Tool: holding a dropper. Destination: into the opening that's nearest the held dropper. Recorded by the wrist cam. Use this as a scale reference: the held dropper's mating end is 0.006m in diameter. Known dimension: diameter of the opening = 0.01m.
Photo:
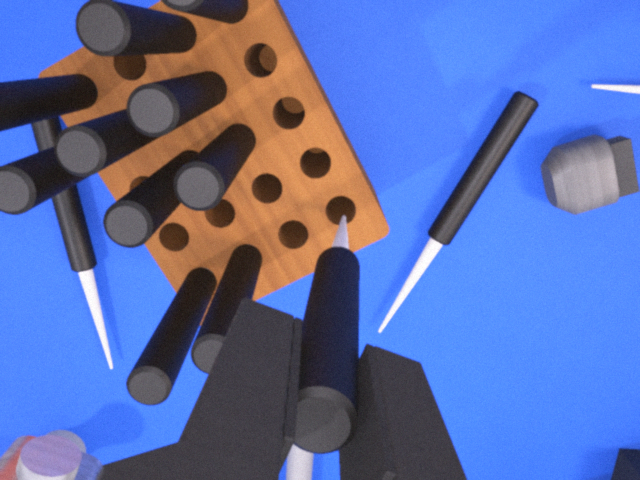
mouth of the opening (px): x=340, y=210
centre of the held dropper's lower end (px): x=343, y=217
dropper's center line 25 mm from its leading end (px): x=341, y=239
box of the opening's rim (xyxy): [325, 195, 356, 225]
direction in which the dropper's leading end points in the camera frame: [0.07, -0.28, 0.96]
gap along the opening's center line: 4 mm
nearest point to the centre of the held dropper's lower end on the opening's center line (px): x=341, y=213
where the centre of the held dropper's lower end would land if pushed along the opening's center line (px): x=343, y=213
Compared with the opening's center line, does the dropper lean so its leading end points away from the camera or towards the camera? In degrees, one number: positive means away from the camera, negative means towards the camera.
+2
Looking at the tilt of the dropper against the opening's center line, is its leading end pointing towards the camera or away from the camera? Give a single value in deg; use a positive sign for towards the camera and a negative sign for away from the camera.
-2
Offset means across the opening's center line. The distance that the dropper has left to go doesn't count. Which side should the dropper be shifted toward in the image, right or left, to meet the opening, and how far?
Left, 1 mm
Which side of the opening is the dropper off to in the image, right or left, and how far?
Right, 1 mm
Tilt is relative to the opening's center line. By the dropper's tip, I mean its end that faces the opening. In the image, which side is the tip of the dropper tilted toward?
Right
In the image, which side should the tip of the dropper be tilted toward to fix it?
Left
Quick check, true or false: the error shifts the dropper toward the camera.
False
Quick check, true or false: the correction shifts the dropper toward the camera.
True
